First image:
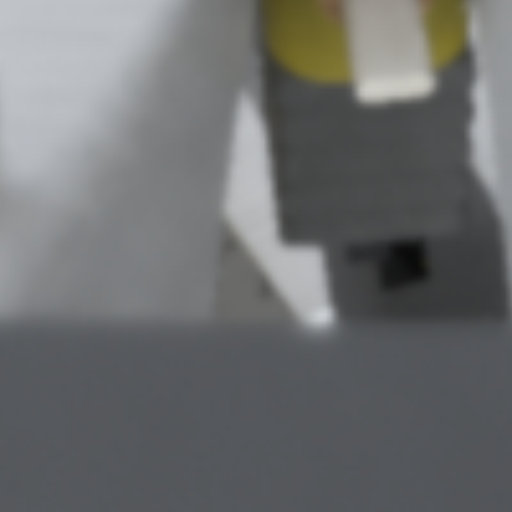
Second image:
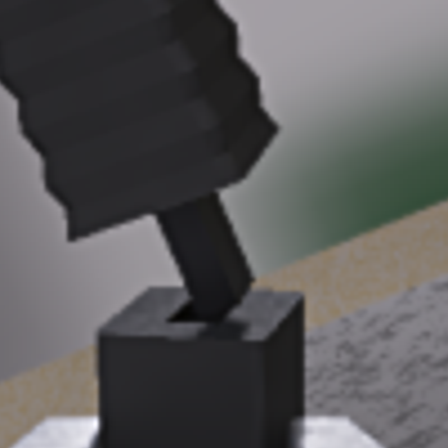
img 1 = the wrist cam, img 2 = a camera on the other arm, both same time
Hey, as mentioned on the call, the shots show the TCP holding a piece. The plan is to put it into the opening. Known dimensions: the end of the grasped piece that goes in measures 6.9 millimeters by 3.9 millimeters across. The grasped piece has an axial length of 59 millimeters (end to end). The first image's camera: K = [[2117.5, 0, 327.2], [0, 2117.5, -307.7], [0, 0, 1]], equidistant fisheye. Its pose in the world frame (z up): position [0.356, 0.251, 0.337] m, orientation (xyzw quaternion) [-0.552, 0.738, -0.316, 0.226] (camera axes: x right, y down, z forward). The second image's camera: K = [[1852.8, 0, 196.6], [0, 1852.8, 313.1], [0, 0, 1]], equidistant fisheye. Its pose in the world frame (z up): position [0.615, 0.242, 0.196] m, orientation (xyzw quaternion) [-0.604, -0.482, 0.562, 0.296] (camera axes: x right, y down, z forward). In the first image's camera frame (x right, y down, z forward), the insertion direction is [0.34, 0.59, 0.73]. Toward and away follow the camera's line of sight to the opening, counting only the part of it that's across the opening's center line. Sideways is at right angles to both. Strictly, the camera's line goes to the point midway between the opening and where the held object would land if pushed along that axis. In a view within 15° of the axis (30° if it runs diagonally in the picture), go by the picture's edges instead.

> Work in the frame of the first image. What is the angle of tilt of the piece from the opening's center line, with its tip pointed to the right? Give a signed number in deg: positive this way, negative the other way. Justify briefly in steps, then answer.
Tip at x=363, y=233
30 mm back along its center line: x=363, y=31
If it were straight, that would be at x=244, y=92
The difference has a component of 130.4 px to the right
At about 11.98 px/mm, that's 130.4 / 11.98 = 10.9 mm
Its tail end leans asin(10.9 / 30) = 21° that way, so its tip points to the left
Final answer: -21
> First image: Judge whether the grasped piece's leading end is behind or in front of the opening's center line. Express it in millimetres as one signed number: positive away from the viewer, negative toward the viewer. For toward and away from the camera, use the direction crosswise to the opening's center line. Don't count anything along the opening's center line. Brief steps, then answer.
The first image: tip at x=363, y=233, opening at x=399, y=248
The second image: tip at x=228, y=299, opening at x=203, y=311
Let g be the gap along the axis, d the offset away from the first image's camera, and s the offset to the right in the first image
s ≈ -1.7 mm
In the first image it looks 3.3 mm out along the axis: 0.49 g + 0.87 d + 0.01 s = 3.3
In the second image it looks 1.0 mm out along the axis: 0.97 g - 0.24 d - 0.05 s = 1.0
Solving: g = 1.7 mm, d = 2.9 mm
Final answer: 2.9
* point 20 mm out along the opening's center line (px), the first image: x=327, y=160
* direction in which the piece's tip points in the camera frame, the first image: [0.01, 0.75, 0.66]
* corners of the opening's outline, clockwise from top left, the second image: x=166, y=321, x=189, y=300, x=239, y=302, x=218, y=323
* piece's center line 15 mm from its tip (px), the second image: x=162, y=148
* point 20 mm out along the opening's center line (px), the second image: x=198, y=94
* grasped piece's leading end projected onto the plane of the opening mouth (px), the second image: x=228, y=317
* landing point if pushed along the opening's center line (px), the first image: x=368, y=239
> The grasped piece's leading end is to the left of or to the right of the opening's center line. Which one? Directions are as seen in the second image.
right
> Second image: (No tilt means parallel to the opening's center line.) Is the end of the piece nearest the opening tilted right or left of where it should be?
right
